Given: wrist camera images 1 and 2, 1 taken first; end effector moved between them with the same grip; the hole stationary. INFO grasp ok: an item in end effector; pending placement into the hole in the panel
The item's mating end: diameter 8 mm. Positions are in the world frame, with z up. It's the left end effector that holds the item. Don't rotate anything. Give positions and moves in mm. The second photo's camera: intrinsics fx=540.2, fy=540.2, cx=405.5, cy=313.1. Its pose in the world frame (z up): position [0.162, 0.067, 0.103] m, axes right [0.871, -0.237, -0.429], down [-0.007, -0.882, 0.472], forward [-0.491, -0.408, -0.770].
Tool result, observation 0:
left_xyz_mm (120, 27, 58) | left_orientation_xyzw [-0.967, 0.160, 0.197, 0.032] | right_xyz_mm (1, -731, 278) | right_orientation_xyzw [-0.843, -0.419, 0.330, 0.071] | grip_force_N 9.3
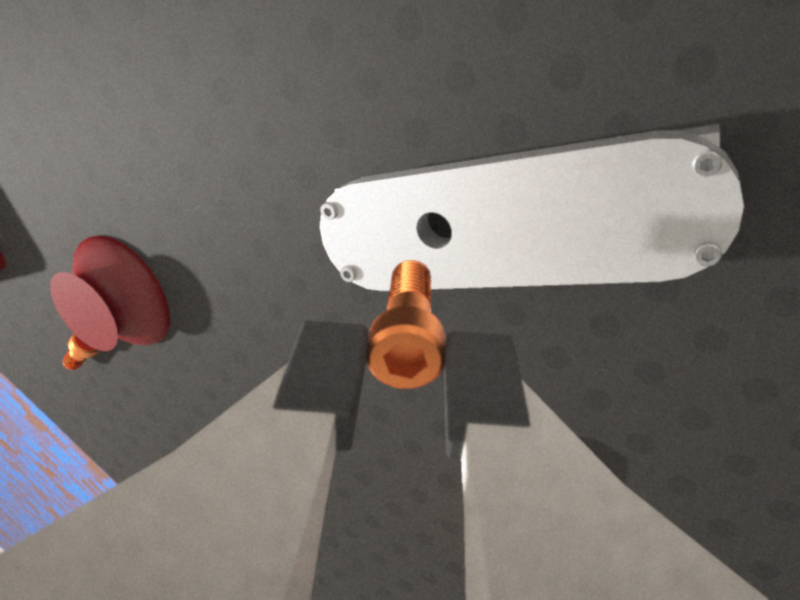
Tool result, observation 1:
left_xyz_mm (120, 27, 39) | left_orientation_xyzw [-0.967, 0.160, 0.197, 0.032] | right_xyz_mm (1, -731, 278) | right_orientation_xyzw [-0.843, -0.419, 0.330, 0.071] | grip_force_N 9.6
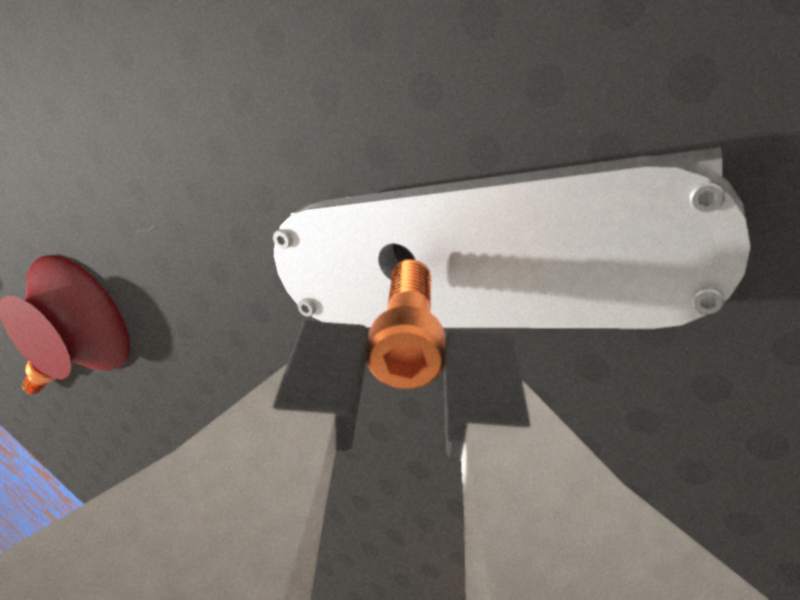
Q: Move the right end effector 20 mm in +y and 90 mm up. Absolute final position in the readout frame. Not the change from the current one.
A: (1, -711, 368)
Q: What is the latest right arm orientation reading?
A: [-0.843, -0.419, 0.330, 0.071]
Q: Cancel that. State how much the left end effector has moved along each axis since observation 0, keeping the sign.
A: (0, 0, -19)
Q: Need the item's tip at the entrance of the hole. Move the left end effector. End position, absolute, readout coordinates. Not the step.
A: (115, 28, 35)
